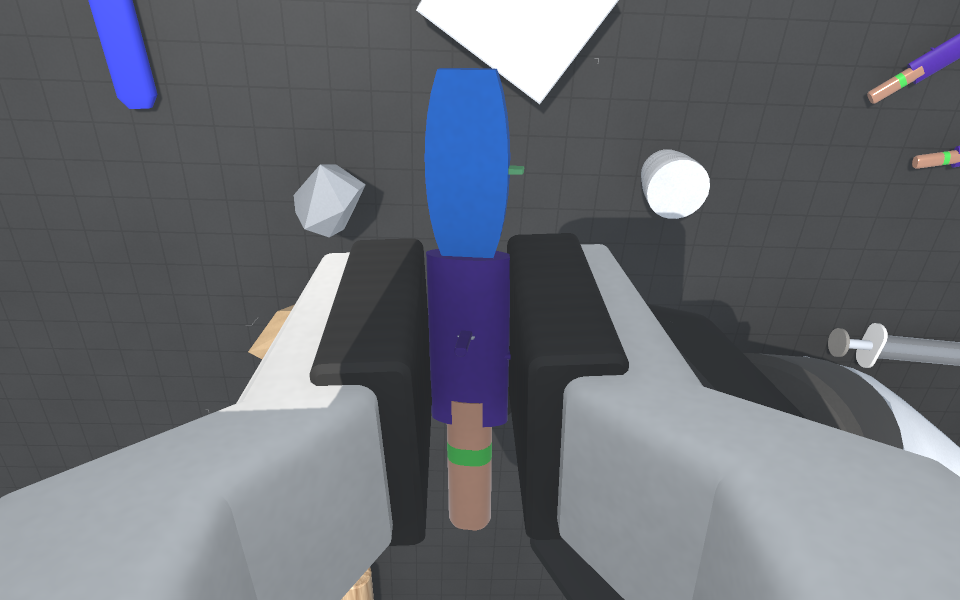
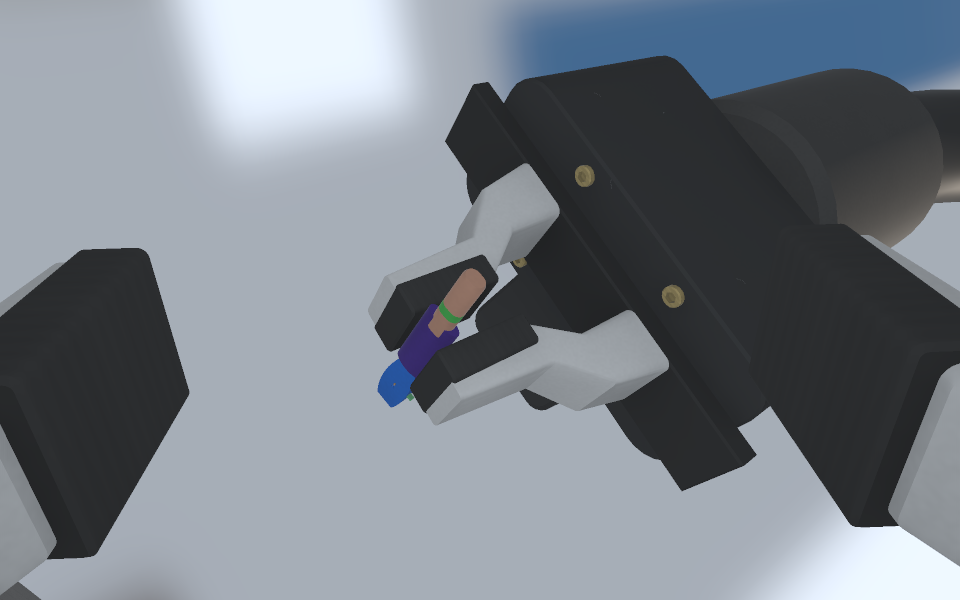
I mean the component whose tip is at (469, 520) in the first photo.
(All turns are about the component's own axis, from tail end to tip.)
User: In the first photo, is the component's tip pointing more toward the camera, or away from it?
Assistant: away
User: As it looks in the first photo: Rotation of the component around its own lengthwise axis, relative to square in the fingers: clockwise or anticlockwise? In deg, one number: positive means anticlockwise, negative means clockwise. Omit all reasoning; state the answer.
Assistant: -9
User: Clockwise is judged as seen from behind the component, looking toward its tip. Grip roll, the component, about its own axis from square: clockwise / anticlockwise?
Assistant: clockwise
